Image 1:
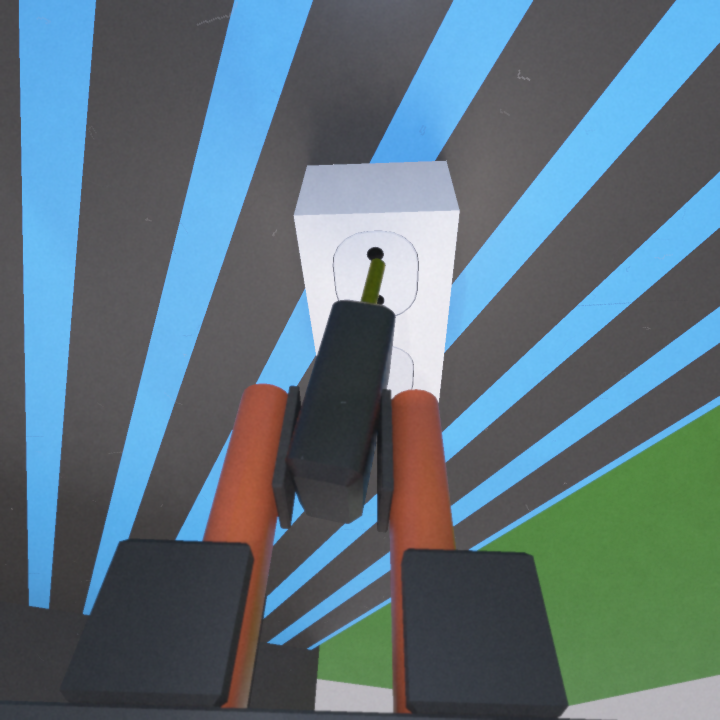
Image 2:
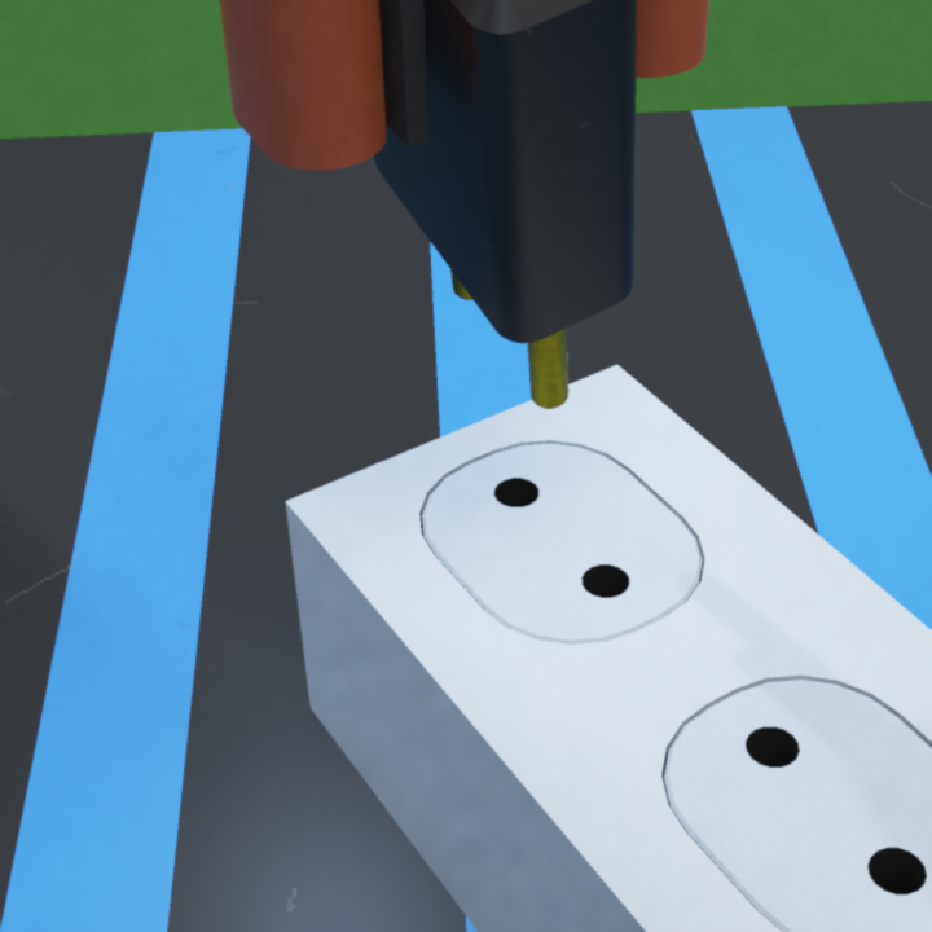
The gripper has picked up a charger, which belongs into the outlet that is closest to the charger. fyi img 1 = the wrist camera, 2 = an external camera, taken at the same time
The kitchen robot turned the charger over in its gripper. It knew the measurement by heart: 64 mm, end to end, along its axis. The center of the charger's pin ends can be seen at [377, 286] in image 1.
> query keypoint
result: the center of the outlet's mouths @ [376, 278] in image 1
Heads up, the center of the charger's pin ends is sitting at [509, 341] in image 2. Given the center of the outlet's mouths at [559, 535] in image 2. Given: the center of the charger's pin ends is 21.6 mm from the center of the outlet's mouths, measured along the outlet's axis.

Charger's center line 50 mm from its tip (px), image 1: [339, 442]
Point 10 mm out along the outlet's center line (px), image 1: [375, 296]
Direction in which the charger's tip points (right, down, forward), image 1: [0.19, -0.82, 0.54]
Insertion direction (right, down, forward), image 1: [0.02, -0.70, 0.71]
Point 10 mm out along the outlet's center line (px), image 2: [561, 472]
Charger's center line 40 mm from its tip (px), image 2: [488, 87]
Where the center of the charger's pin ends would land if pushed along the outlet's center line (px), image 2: [510, 480]
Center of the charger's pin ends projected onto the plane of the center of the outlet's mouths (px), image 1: [377, 247]
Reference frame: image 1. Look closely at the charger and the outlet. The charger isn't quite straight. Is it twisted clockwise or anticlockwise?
clockwise
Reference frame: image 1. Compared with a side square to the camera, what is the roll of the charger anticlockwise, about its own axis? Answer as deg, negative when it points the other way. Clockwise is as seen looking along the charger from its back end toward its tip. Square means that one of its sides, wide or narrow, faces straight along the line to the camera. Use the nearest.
7
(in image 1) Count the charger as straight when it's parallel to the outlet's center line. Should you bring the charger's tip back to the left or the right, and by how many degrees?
The left, 10°
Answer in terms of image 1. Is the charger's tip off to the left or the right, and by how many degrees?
The right, 10°
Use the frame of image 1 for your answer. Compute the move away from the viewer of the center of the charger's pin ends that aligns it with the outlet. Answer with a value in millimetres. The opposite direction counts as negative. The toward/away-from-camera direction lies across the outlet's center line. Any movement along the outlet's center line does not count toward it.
12
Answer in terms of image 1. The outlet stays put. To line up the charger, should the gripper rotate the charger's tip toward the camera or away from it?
Rotate the tip 12° away from the camera.
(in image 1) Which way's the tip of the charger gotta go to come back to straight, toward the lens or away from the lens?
Away
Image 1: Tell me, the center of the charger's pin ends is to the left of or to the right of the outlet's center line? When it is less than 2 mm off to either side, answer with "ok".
ok
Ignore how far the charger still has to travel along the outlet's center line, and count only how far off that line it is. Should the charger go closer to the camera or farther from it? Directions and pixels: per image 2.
Closer
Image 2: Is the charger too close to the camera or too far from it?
Too far
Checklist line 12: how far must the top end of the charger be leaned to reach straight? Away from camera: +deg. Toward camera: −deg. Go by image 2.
15°
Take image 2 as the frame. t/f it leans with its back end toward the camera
true
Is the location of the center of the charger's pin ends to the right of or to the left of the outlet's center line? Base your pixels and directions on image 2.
Left
